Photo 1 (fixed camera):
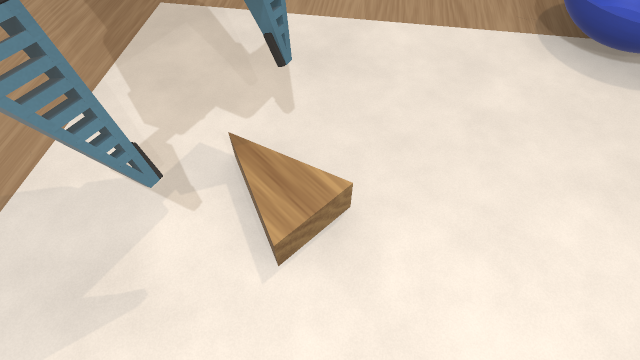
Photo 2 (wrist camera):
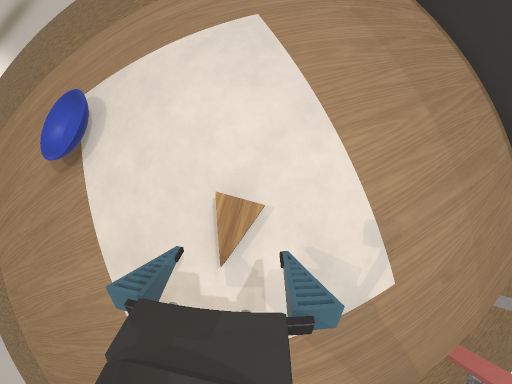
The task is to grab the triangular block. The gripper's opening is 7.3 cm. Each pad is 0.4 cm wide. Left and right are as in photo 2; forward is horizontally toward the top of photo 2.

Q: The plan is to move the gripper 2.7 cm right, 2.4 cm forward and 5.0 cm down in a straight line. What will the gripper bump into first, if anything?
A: The triangular block
